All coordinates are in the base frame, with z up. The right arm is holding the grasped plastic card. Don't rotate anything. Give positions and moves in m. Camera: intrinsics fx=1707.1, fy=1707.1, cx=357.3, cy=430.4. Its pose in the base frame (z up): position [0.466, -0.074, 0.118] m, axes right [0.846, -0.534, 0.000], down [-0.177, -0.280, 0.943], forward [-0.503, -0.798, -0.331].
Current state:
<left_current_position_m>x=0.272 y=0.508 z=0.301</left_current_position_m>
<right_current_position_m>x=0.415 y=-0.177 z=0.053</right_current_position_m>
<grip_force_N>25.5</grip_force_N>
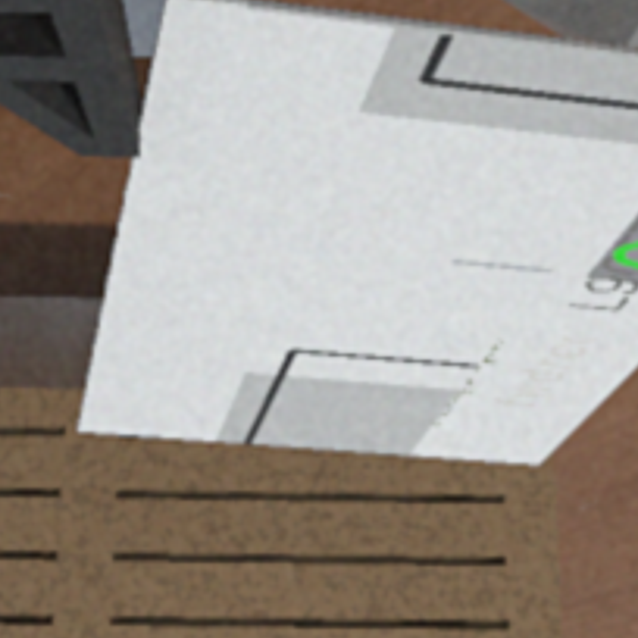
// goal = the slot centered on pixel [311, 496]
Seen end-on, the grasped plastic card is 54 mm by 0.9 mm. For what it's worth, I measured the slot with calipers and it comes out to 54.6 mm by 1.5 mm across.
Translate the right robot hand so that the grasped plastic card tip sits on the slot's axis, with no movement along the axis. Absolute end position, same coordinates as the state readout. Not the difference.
x=0.416 y=-0.177 z=0.046

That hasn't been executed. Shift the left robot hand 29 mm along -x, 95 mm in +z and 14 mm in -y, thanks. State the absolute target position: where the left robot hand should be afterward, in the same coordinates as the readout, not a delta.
x=0.243 y=0.494 z=0.396
